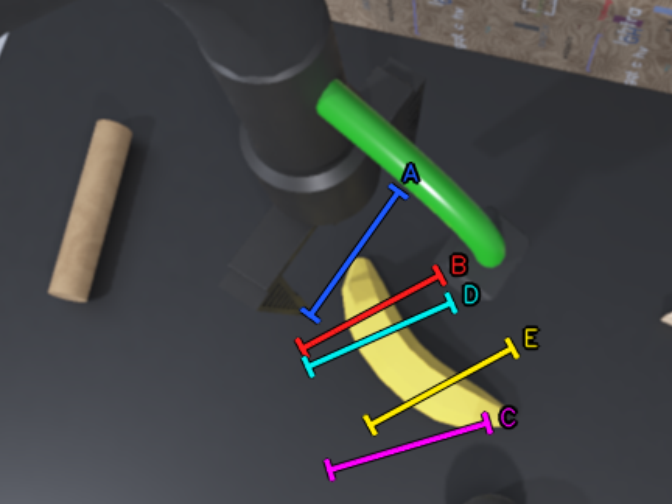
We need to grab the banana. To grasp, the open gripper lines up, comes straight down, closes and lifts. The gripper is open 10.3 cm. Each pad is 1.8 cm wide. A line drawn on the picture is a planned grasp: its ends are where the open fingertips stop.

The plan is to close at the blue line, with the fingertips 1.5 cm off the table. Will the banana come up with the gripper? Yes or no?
No
